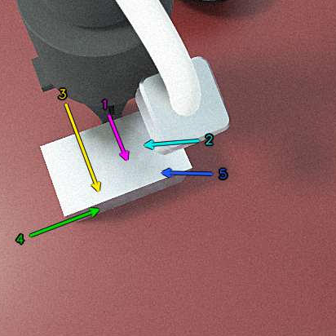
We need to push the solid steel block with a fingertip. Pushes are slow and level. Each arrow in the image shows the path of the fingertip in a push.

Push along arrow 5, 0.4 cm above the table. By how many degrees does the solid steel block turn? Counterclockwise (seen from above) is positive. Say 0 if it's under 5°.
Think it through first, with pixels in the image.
The push goes from (211, 173) to (163, 172).
In the image, it goes mostly left.
The center of mass is at (116, 165). Projected to the push's height, it's at (116, 171).
The push's line passes through the center of mass.
Pushing left, through the center of mass, slides it with almost no turn.
Answer: 0
